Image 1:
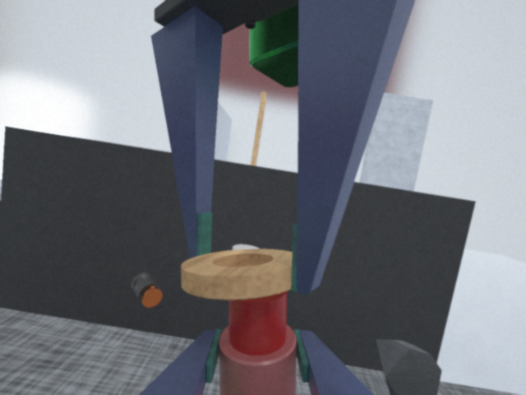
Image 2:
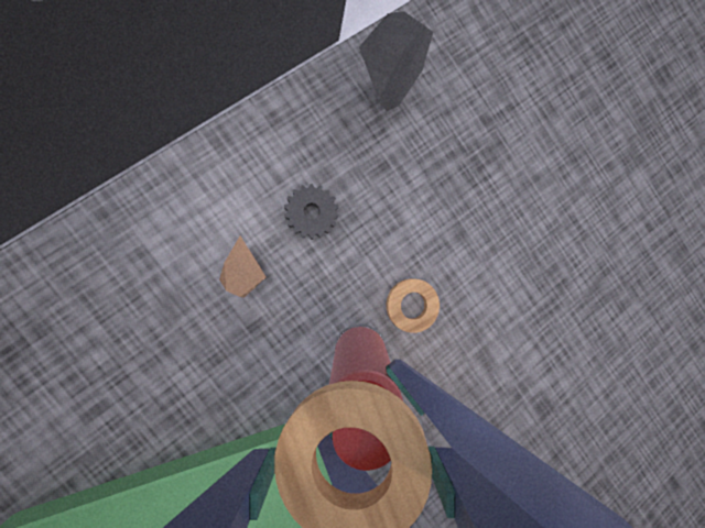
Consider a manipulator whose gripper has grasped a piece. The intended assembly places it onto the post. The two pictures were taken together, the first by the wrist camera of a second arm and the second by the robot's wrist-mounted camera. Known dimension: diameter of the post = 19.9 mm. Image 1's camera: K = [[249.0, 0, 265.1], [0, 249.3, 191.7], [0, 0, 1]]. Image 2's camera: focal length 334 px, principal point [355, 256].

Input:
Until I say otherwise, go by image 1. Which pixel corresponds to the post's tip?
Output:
[257, 288]
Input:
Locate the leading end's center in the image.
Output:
[243, 277]
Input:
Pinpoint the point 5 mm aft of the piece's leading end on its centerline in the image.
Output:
[243, 263]
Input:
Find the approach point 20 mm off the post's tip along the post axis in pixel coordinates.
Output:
[257, 231]
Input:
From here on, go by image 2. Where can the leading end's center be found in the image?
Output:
[353, 454]
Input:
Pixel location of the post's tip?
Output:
[367, 436]
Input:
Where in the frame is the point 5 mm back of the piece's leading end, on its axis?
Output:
[352, 465]
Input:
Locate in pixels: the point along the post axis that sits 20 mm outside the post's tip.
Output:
[370, 486]
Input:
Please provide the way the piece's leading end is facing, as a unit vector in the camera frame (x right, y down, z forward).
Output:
[0.08, 0.03, 1.00]
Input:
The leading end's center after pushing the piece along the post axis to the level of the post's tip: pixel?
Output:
[353, 446]
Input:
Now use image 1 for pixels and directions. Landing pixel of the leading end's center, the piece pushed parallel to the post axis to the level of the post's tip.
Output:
[243, 288]
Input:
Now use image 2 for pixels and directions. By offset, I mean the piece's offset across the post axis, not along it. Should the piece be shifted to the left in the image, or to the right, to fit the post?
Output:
It should be shifted to the right.
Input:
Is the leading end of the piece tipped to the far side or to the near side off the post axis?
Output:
Far side
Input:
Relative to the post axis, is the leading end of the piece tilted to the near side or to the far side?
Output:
Far side
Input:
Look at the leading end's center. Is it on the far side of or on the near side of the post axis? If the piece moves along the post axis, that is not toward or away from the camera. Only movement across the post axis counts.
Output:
Far side
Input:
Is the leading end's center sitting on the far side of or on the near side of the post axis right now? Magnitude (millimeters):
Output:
3 mm to the far side
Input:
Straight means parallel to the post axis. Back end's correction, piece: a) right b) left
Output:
a
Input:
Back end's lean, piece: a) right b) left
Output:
b
